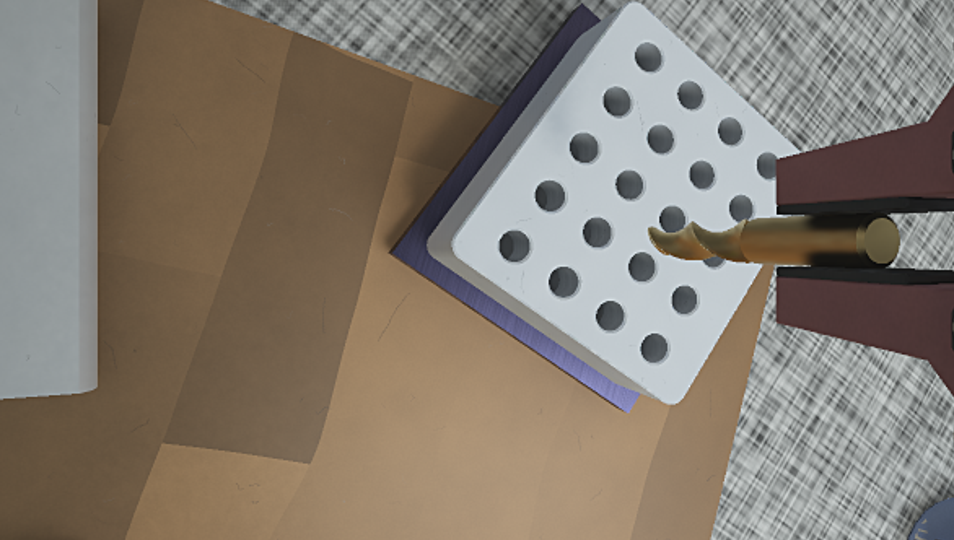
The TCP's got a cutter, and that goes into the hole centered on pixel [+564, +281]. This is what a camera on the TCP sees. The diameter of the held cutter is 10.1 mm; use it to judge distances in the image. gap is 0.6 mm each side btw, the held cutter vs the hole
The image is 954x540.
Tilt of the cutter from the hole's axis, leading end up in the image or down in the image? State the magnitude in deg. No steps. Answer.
1° up

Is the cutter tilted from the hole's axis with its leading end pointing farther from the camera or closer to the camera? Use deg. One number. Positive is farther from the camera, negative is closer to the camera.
0

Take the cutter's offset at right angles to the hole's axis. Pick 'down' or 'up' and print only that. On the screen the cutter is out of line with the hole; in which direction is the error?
up

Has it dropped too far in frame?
No
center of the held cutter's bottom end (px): [659, 240]
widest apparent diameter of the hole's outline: 31 px
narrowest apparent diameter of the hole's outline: 30 px
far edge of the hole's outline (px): [579, 282]
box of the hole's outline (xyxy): [549, 266, 579, 297]
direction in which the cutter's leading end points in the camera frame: [-0.45, 0.00, 0.89]
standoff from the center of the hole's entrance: 78 mm
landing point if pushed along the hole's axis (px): [568, 243]
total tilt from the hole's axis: 1°
